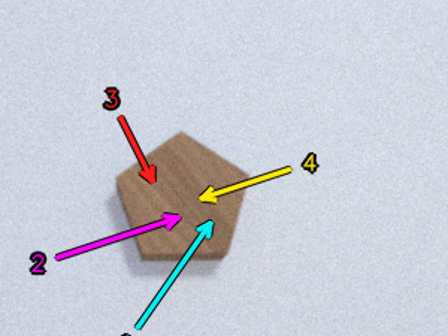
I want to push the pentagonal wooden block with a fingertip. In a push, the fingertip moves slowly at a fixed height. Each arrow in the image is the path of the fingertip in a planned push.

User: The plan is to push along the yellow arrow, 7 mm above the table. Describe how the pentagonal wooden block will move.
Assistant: It slides along with almost no turn.
